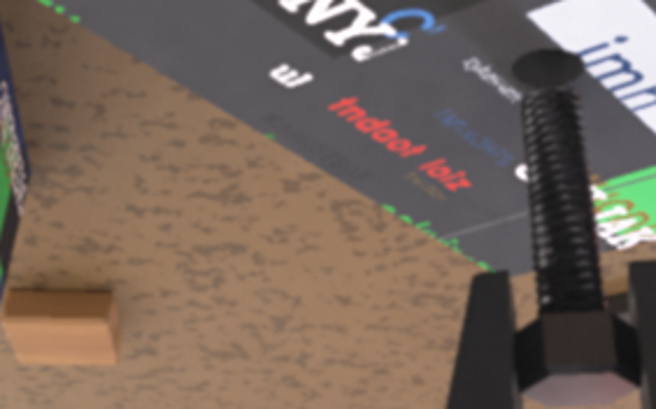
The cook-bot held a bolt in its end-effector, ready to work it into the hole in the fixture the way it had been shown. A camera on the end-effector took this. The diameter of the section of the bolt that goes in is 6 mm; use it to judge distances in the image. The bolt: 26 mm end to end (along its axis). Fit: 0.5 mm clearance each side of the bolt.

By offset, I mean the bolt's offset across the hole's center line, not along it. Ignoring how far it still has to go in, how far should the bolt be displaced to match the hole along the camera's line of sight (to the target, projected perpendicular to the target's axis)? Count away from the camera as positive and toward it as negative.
-3.5 mm

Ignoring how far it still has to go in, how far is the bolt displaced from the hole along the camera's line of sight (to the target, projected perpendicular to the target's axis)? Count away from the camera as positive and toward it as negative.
+3.5 mm

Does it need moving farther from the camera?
No.
